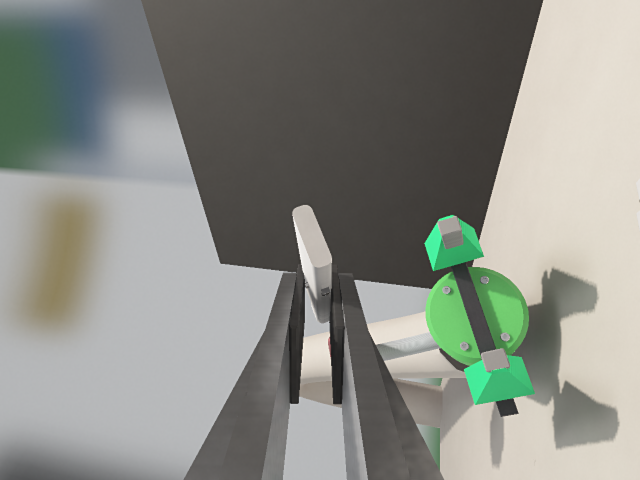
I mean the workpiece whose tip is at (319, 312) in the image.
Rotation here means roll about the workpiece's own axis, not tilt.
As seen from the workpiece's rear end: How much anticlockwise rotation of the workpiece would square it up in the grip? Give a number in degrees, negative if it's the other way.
-21

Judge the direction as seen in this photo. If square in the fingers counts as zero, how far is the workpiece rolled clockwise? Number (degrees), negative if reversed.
-21
